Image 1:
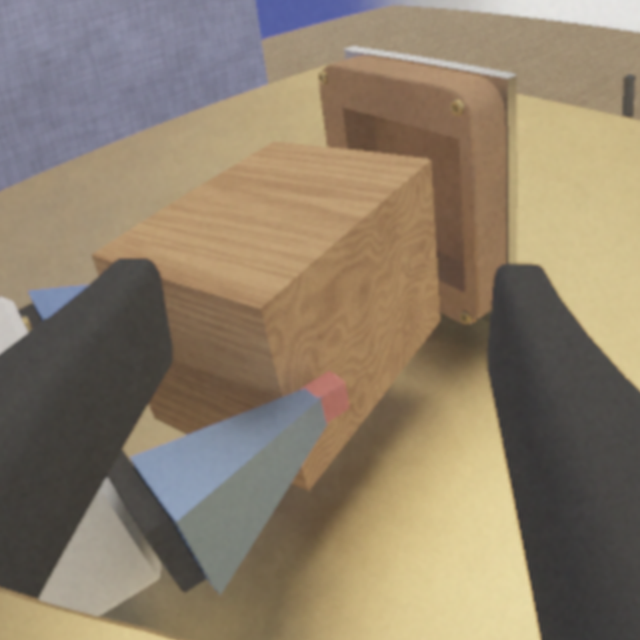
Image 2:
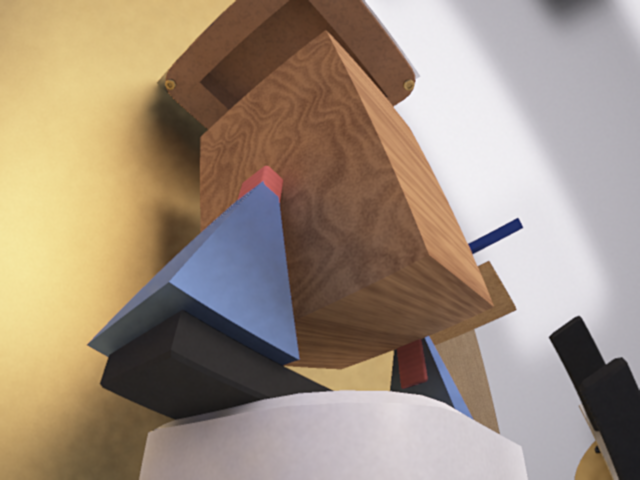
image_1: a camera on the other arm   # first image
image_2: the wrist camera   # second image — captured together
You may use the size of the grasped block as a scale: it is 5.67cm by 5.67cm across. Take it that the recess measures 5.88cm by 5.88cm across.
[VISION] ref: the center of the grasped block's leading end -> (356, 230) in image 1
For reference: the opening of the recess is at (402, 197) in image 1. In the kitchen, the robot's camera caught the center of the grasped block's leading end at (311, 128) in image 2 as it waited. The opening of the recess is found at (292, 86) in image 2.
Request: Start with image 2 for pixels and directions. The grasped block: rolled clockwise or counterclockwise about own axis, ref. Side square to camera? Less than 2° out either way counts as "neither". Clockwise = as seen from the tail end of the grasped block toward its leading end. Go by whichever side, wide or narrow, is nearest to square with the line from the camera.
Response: Counterclockwise
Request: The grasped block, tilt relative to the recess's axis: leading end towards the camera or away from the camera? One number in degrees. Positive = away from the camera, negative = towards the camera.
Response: -12
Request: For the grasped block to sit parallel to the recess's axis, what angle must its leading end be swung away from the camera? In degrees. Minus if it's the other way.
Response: 12
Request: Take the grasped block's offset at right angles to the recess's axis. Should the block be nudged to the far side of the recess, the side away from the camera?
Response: No
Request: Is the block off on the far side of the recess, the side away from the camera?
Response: Yes
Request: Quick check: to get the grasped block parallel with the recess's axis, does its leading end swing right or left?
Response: Right
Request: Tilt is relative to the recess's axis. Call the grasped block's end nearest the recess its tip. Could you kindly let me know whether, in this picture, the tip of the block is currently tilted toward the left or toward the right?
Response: The tip is tilted toward the left.
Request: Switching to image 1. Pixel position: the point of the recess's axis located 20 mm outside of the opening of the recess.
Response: (360, 218)
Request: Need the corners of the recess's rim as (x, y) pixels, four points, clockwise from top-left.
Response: (342, 107), (459, 139), (465, 293), (359, 241)
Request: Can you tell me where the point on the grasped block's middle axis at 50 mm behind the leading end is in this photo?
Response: (261, 315)
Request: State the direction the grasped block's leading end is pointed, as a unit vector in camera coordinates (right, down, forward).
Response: [0.47, -0.47, 0.75]
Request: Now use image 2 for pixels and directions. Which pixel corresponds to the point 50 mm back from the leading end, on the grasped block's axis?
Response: (344, 244)
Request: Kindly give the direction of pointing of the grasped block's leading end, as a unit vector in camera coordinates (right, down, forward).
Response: [-0.20, -0.84, 0.51]
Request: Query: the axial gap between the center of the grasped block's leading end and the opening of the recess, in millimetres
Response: 30 mm
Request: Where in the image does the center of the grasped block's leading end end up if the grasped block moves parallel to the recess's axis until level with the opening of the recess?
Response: (313, 98)
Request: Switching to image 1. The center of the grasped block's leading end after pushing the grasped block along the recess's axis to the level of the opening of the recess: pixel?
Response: (421, 197)
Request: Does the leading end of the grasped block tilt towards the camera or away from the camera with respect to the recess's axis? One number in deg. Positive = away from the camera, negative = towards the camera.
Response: 16
